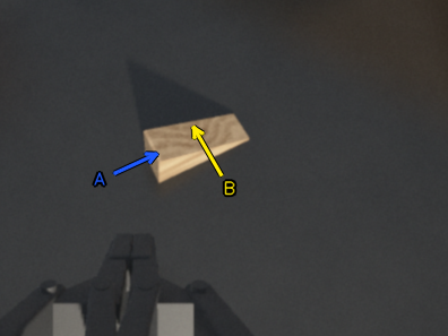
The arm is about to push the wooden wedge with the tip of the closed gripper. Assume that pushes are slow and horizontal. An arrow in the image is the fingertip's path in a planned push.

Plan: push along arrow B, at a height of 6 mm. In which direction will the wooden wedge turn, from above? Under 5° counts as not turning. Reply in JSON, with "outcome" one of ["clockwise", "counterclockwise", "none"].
{"outcome": "counterclockwise"}
